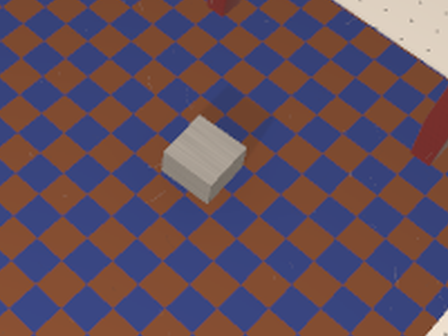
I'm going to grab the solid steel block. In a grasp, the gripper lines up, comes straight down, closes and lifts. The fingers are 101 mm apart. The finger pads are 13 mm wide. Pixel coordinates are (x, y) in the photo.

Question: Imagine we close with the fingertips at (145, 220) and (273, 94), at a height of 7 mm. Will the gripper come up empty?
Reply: No
